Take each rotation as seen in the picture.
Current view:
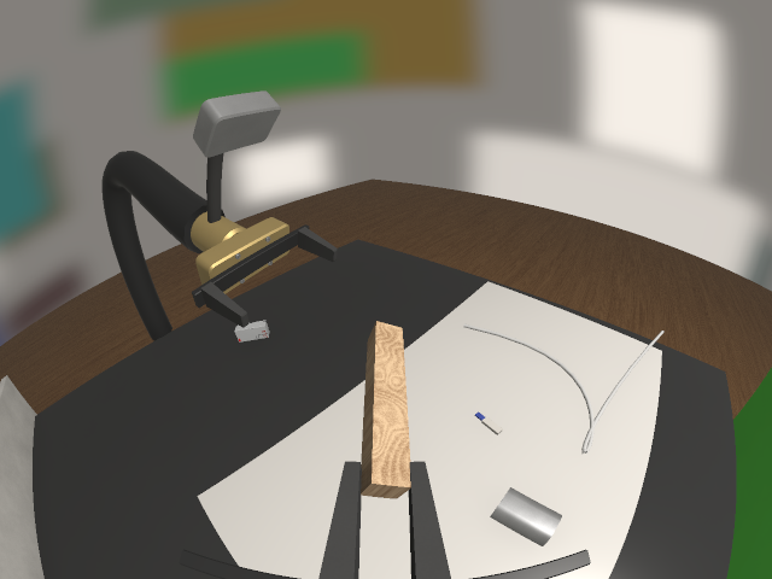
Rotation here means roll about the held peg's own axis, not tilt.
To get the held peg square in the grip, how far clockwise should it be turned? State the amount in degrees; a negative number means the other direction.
-20

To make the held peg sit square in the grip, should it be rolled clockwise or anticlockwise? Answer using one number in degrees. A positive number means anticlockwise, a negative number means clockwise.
20
